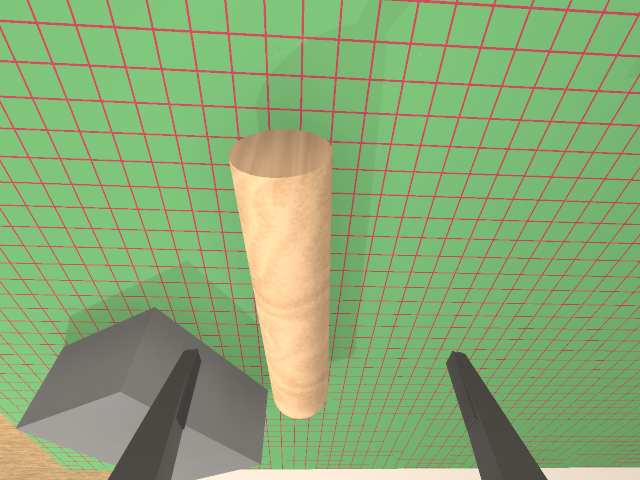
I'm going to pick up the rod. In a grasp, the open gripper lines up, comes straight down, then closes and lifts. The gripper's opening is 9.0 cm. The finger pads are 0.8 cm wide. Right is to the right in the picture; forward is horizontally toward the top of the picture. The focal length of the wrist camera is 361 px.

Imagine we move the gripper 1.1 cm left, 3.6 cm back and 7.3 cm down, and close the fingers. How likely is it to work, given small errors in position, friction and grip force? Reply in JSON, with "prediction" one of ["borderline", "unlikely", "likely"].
{"prediction": "likely"}

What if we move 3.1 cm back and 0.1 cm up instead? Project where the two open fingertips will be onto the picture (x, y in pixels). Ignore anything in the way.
[215, 399] and [432, 399]

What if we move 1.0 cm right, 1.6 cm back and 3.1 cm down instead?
[245, 312] and [441, 315]

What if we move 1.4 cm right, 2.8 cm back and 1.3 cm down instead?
[252, 361] and [456, 363]

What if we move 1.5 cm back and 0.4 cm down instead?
[210, 367] and [437, 368]
